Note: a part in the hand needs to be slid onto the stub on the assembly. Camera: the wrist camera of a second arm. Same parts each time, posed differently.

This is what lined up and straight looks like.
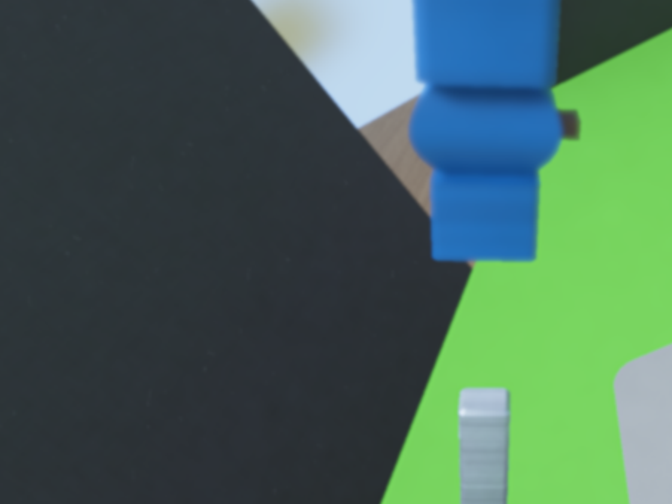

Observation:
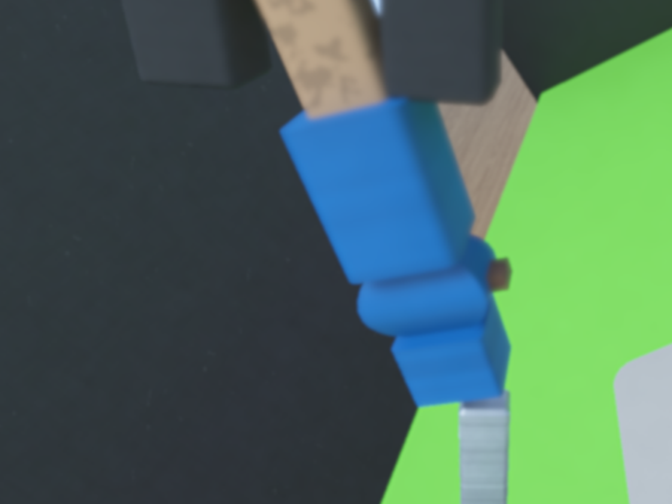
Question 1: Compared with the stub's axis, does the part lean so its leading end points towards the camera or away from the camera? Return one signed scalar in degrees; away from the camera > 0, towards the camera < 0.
-1

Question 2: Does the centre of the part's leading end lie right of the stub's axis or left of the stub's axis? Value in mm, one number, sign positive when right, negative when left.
-2.2

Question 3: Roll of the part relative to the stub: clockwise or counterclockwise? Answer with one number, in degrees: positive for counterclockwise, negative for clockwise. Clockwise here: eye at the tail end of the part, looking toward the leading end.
-7

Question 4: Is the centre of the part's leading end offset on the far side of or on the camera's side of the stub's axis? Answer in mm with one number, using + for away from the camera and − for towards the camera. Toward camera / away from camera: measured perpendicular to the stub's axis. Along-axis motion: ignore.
-0.5
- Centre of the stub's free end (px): [485, 398]

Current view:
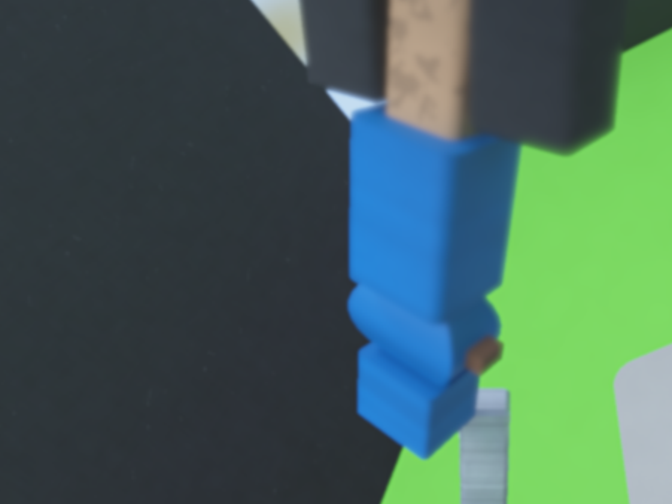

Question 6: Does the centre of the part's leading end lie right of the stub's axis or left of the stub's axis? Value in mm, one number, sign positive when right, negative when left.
-7.9

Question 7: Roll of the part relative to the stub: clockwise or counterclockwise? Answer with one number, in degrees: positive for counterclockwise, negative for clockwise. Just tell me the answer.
-36

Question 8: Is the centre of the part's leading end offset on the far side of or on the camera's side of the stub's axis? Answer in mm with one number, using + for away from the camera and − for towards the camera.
-4.4
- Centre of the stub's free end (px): [485, 398]

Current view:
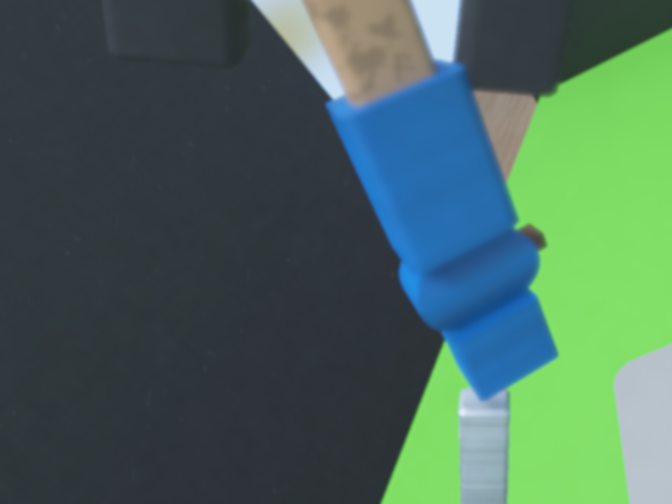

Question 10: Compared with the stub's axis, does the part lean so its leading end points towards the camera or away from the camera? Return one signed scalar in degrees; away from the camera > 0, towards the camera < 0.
-1

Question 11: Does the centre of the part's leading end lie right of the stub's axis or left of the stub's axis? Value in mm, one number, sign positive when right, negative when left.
2.6

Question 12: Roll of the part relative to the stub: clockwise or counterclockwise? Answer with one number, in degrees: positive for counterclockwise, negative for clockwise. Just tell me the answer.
25

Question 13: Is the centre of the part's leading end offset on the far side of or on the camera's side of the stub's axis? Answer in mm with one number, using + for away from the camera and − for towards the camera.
0.1
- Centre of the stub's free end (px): [485, 398]

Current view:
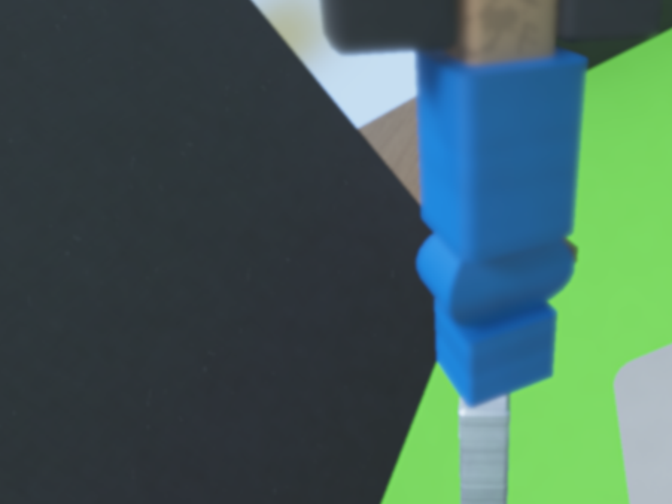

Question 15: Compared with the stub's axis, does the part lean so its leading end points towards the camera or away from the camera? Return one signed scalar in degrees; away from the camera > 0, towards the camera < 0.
0

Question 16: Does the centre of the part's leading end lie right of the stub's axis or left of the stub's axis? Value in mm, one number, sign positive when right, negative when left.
1.1

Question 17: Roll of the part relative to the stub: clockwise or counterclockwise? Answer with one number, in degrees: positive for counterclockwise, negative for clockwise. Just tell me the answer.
29

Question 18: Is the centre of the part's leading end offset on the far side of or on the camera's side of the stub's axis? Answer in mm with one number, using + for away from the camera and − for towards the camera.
-3.9
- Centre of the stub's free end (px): [485, 398]

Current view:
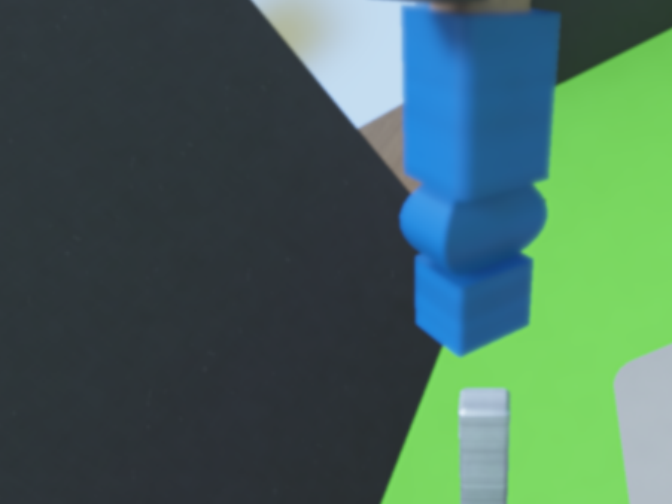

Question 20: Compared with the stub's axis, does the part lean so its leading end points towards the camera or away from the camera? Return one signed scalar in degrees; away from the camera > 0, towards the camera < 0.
-5

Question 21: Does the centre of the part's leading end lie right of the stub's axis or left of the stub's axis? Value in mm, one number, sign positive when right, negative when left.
-1.4

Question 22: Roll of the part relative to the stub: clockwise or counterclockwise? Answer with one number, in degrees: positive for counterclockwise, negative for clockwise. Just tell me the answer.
41

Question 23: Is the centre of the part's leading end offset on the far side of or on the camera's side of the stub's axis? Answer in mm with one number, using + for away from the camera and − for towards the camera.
0.6
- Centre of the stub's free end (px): [485, 398]

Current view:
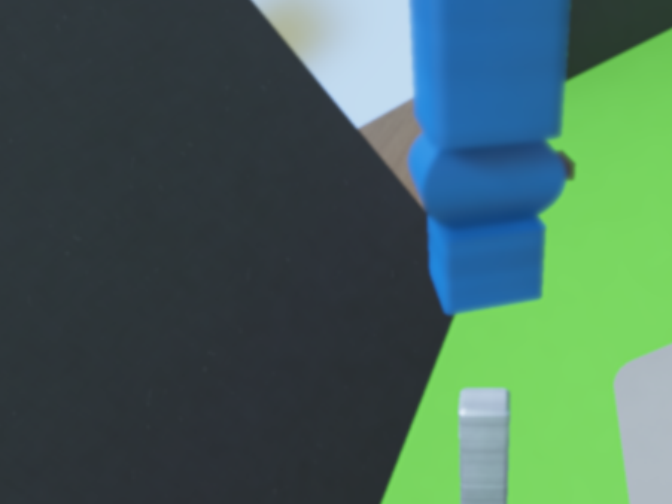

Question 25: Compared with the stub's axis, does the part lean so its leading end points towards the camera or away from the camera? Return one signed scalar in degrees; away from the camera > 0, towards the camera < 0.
0

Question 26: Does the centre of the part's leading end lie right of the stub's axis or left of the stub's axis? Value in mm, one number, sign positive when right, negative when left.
-0.1

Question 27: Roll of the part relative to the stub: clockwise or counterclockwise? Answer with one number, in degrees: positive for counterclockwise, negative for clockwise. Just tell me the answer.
17

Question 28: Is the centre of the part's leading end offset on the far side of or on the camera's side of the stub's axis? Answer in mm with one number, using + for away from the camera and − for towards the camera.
-1.2
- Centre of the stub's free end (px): [485, 398]

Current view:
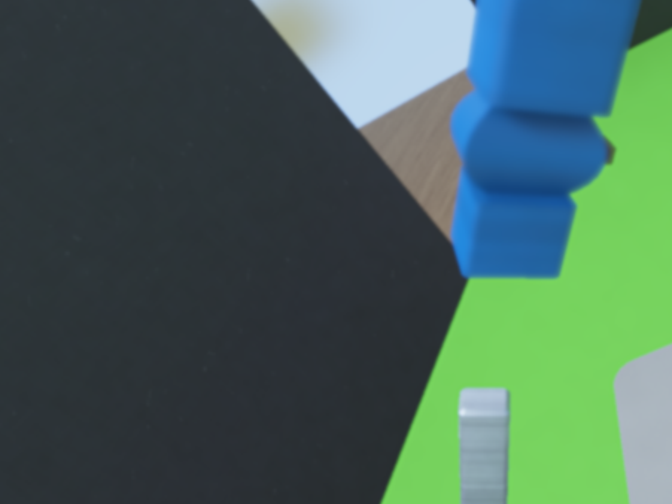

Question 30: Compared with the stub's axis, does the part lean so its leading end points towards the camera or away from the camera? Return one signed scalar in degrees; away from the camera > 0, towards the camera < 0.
0

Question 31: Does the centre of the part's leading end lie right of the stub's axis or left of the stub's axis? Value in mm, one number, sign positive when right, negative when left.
1.9

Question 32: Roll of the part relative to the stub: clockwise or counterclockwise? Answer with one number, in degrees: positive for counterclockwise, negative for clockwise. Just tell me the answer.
14

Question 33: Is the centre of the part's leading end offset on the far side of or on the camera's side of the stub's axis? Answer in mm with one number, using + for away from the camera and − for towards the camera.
-0.1
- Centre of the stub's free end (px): [485, 398]
